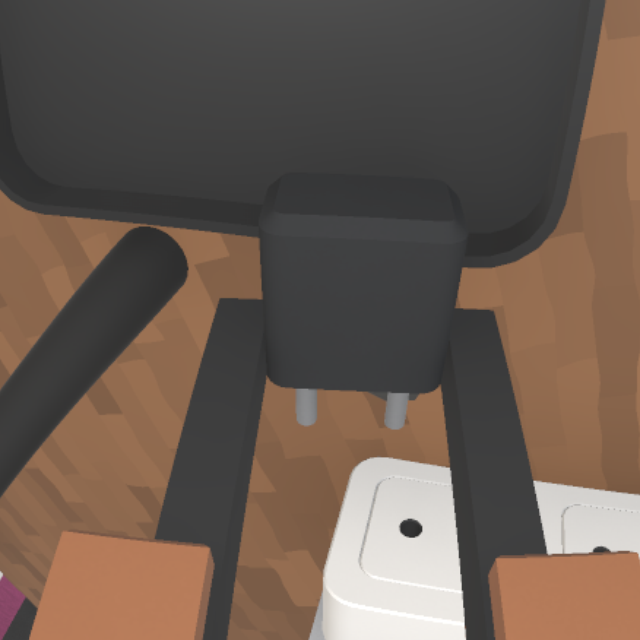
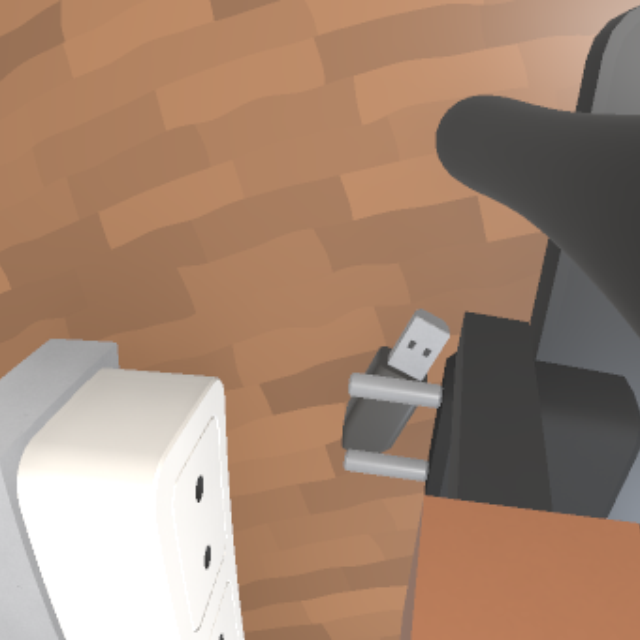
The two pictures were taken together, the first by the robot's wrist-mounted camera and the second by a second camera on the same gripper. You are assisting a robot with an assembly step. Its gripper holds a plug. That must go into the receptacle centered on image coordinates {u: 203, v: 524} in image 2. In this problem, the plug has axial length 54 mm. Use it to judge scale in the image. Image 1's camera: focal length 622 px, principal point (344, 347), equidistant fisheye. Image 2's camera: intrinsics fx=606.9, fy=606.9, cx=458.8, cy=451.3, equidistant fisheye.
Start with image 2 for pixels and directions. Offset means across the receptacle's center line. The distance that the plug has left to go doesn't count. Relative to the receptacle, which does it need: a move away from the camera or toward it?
away
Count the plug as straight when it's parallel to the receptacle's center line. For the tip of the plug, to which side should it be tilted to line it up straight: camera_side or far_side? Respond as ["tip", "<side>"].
["tip", "camera_side"]
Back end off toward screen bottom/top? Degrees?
Toward screen bottom, 3°
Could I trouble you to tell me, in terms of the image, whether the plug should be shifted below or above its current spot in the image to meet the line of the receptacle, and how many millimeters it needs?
Below, 23.5 mm
